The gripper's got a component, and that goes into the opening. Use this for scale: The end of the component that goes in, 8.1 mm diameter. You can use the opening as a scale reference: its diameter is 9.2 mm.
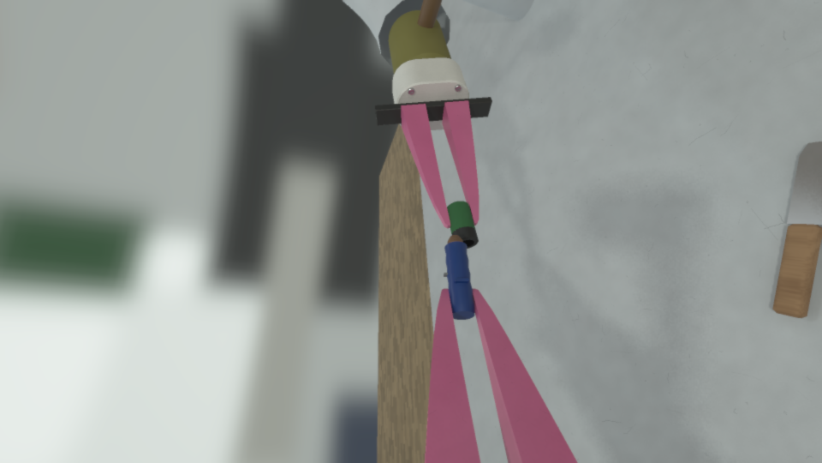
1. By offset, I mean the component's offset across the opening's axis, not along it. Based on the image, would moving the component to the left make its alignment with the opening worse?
Yes

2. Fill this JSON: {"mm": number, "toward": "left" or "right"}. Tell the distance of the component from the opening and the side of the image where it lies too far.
{"mm": 6, "toward": "left"}

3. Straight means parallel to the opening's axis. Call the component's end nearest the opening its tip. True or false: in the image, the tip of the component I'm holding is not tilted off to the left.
True

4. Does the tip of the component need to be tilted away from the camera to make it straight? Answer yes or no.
no

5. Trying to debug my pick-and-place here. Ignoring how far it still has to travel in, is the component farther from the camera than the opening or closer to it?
Closer

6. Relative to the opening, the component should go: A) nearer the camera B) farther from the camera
B

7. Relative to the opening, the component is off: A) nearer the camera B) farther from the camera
A
